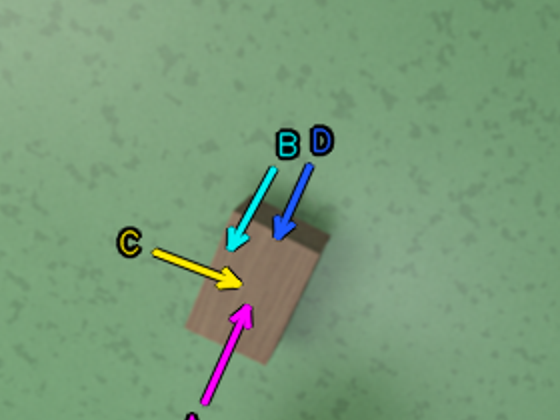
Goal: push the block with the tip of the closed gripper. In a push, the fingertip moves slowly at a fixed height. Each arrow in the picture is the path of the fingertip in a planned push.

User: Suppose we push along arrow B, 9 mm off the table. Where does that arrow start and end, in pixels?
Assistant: From (273, 169) to (230, 247)

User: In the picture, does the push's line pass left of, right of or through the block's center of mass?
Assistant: Left of it

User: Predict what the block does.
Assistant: It slides, and turns counterclockwise by about 30° (seen from above).
